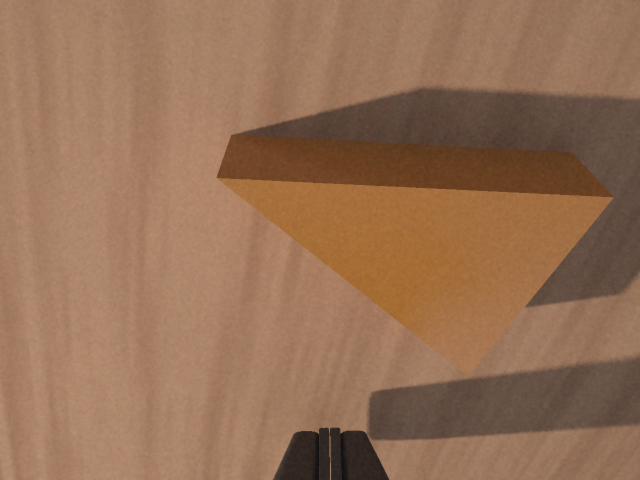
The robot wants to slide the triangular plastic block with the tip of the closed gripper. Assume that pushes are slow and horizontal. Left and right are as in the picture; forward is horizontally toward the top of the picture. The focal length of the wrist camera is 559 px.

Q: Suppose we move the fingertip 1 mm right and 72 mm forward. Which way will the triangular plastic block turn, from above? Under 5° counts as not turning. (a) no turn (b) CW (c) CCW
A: b
